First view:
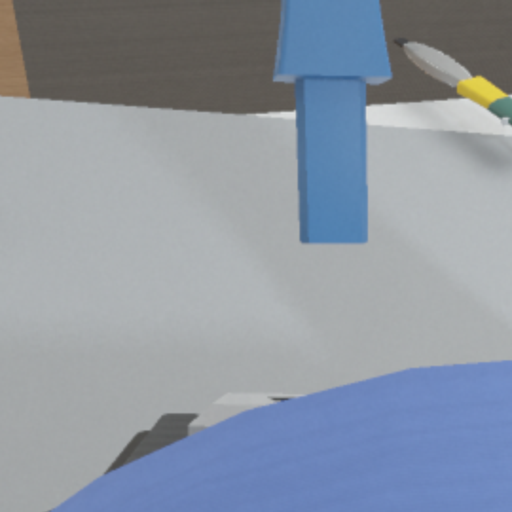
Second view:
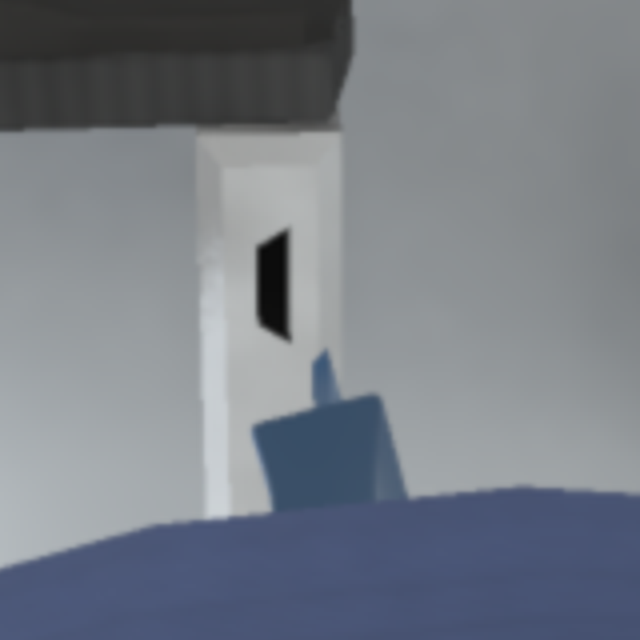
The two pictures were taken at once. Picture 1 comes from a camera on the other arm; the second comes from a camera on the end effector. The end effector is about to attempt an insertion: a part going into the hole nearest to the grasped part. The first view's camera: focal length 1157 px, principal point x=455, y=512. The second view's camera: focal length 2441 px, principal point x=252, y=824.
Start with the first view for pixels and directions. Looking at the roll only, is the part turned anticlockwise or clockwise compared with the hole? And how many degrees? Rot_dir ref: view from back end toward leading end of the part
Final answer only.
Anticlockwise, 15°

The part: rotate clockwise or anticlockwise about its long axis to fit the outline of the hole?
Clockwise

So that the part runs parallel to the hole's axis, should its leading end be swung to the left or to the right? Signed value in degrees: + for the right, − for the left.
0

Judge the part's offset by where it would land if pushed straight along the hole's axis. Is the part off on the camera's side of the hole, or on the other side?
the other side

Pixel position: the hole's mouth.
x=307, y=399

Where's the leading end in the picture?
x=334, y=243

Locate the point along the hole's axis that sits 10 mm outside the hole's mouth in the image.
x=305, y=304

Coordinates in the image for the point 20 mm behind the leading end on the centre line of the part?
x=330, y=41

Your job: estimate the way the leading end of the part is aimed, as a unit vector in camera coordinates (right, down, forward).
[-0.01, 0.96, 0.27]

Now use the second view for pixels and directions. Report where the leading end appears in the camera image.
x=330, y=394

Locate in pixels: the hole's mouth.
x=273, y=286

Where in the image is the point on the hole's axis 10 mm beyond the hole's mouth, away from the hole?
x=275, y=331

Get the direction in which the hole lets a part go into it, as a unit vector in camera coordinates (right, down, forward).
[-0.01, -0.53, 0.85]

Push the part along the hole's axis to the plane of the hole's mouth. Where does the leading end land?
x=323, y=317

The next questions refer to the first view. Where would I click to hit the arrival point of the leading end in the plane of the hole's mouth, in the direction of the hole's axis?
x=337, y=394
